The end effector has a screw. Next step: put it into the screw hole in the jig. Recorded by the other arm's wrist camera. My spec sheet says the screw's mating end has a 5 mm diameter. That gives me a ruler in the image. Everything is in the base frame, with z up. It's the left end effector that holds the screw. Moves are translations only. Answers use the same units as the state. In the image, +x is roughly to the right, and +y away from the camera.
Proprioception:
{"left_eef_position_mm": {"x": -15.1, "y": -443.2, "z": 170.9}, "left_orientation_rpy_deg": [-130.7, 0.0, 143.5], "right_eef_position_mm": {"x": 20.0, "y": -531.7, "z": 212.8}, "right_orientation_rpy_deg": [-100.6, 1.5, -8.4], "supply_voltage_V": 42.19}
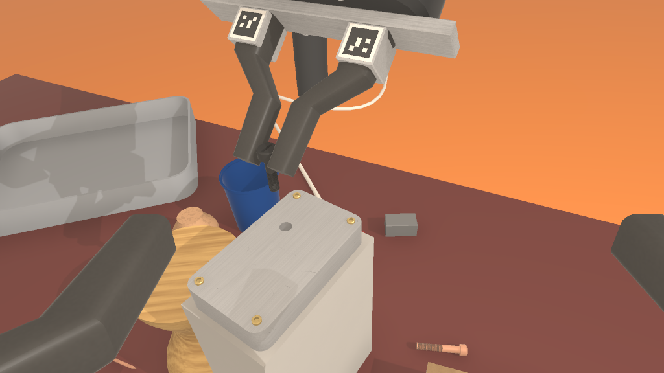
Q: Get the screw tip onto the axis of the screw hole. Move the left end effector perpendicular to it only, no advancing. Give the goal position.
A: {"x": -12.7, "y": -446.5, "z": 170.9}
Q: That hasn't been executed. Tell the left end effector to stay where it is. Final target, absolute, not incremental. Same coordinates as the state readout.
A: {"x": -15.1, "y": -443.2, "z": 170.9}
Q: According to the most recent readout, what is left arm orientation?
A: [-130.7, 0.0, 143.5]
